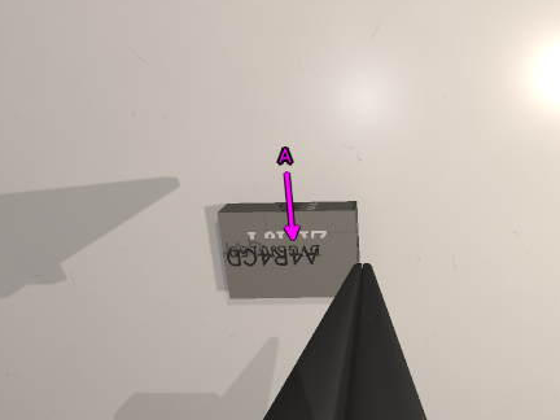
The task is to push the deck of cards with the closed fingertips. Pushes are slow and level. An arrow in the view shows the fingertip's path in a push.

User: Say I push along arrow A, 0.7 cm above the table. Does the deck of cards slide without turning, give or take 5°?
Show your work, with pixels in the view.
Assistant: The push goes from (286, 173) to (292, 237).
In the view, it goes mostly down.
The center of mass is at (293, 250).
The push's line passes through the center of mass.
Pushing down, through the center of mass, slides it with almost no turn.
Answer: Yes.
